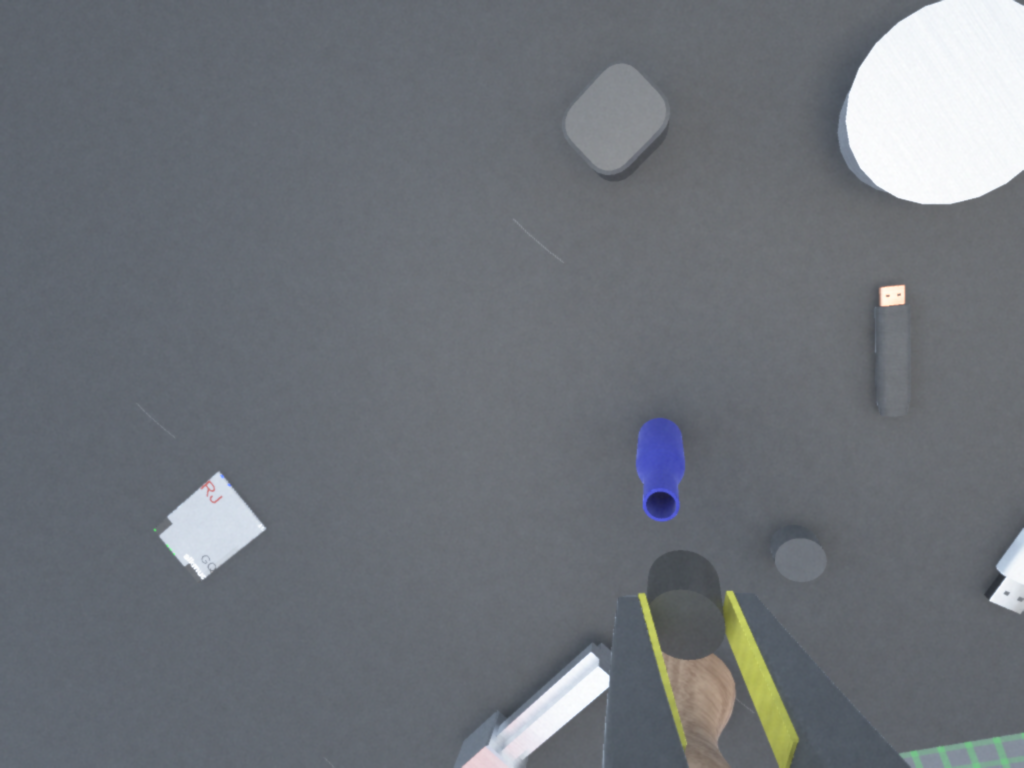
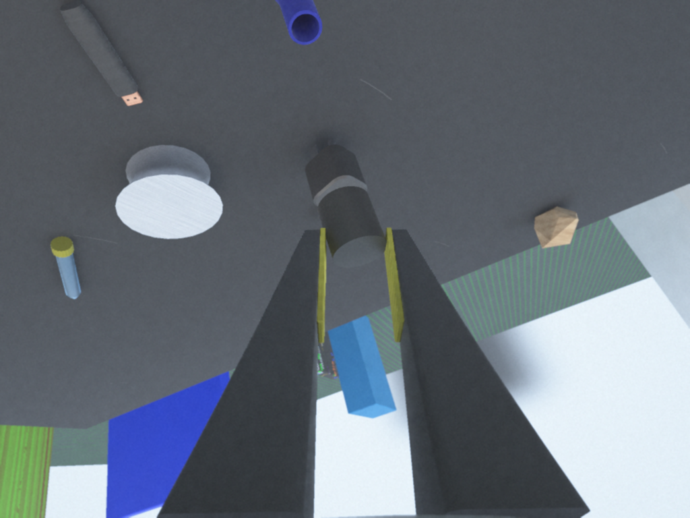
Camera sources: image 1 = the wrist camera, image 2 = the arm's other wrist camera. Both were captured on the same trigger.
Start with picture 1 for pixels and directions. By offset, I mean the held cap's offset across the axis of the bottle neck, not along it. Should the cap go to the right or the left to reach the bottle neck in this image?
The left

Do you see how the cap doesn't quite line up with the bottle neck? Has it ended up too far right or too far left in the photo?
It's ended up too far right.

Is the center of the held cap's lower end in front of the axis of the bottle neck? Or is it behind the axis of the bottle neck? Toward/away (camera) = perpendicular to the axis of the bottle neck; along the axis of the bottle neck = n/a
in front

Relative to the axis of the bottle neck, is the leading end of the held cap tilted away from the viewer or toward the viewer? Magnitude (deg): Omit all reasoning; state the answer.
1° away

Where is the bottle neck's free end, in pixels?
(661, 505)

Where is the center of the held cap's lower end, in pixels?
(683, 581)

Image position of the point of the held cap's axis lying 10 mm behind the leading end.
(683, 607)

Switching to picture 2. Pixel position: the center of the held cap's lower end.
(342, 203)

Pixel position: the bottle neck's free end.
(305, 28)

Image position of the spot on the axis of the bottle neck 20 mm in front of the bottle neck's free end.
(318, 65)

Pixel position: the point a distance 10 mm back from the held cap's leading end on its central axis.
(353, 233)

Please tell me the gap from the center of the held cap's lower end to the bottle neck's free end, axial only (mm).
64.2

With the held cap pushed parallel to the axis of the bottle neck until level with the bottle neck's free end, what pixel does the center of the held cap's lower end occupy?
(297, 62)

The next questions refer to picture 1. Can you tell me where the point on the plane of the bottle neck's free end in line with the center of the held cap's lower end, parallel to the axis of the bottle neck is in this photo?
(674, 471)

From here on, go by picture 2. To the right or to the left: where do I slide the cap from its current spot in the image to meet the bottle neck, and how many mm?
To the right, 6.4 mm

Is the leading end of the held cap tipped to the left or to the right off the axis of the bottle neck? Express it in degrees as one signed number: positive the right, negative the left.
-1
